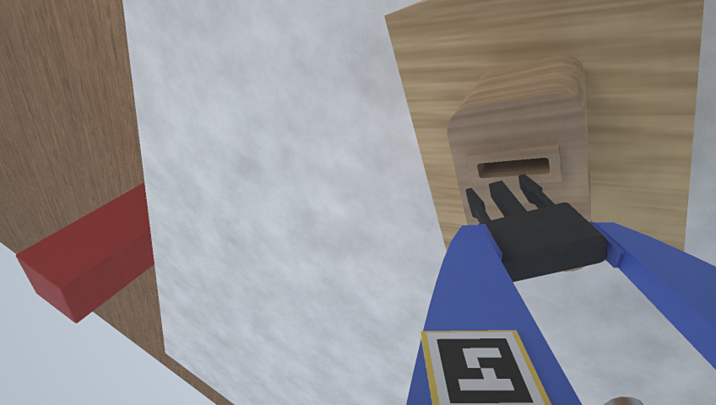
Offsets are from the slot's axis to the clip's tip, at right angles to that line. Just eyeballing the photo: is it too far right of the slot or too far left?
It's too far left.
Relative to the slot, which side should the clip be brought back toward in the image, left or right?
Right
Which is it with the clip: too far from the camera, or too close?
Too far from the camera, 5 mm.
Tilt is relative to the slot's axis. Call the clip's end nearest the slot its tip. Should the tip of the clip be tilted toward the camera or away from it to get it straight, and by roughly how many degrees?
Toward the camera, 12°
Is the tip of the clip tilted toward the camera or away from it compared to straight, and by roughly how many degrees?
Away from the camera, 12°
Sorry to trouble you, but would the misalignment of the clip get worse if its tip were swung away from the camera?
Yes
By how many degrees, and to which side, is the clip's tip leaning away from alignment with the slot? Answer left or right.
24 degrees, left
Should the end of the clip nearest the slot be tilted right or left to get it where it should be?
right
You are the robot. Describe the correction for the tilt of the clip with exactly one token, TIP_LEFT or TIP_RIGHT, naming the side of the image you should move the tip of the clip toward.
TIP_RIGHT
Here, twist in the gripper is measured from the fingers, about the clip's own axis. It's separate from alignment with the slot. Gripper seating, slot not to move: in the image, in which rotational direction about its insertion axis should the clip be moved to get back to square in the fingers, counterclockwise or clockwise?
Clockwise
